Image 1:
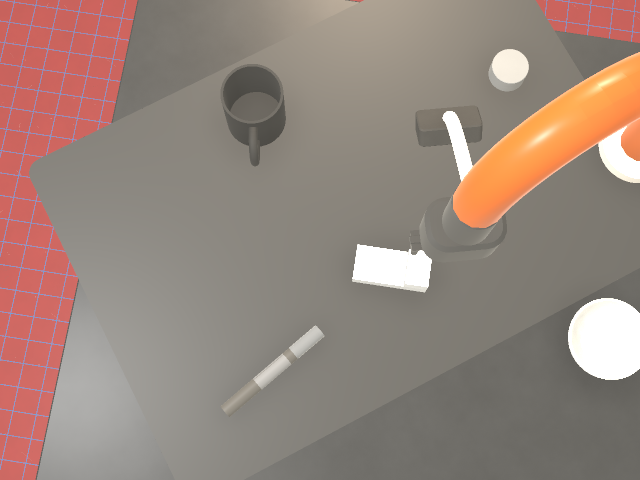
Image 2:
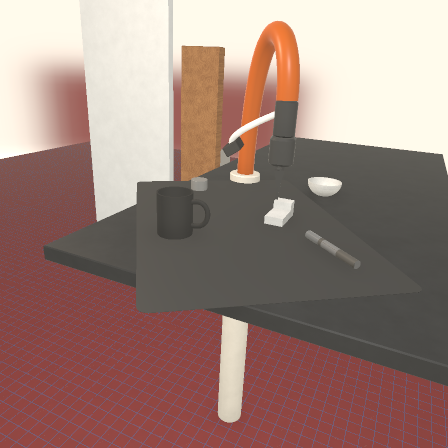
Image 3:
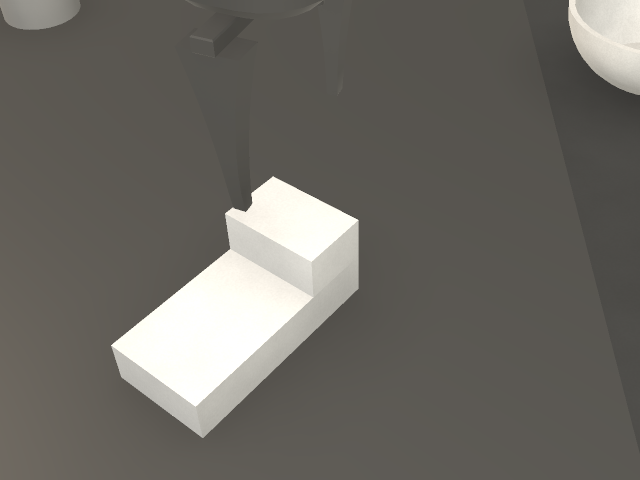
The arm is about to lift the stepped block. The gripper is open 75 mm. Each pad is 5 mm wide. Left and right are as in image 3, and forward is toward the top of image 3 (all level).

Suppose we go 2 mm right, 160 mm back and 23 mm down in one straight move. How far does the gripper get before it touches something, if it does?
About 10 mm
